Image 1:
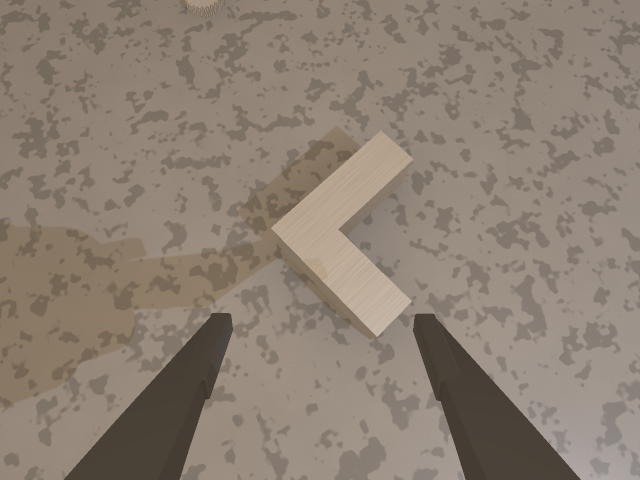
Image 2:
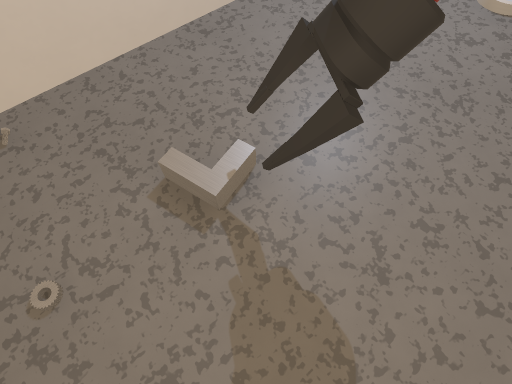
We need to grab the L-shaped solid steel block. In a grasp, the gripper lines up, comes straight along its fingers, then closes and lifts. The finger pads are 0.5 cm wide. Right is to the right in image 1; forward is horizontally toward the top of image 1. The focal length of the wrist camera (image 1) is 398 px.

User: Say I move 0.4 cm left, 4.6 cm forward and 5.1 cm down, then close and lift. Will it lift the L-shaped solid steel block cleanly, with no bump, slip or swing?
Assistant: No.

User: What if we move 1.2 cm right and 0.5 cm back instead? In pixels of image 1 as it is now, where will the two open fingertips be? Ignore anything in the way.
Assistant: [265, 337] and [449, 337]

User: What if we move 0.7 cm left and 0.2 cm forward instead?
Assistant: [211, 317] and [392, 317]

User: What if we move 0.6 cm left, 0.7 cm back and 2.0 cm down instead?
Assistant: [228, 343] and [389, 343]

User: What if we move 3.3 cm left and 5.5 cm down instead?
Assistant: [190, 331] and [321, 331]

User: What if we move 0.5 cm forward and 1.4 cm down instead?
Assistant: [241, 310] and [404, 311]

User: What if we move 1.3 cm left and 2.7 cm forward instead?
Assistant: [203, 248] and [374, 249]
